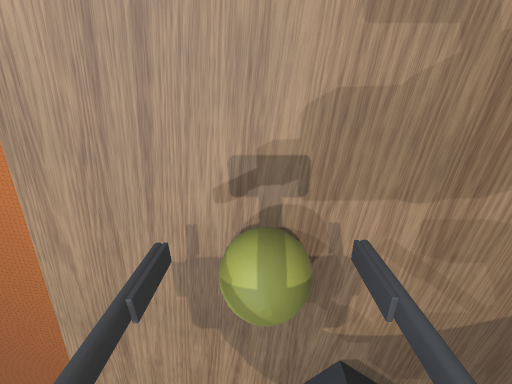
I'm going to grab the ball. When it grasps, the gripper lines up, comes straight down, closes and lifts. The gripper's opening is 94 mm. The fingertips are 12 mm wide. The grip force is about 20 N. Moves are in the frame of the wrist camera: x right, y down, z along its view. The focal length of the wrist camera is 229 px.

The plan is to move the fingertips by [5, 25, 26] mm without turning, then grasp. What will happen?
It's held firmly, and lifts cleanly.

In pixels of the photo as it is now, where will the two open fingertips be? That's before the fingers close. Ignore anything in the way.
[193, 280] and [342, 279]

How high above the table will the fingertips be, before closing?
37 mm

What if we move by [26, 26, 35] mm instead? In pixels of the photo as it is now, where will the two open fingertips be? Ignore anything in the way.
[228, 276] and [369, 275]

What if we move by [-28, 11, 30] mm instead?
[144, 256] and [288, 254]

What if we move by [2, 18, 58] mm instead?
[201, 255] and [323, 253]

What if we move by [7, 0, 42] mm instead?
[202, 236] and [336, 234]

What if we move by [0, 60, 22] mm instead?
[183, 338] and [336, 337]

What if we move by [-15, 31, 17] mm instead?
[156, 296] and [314, 295]
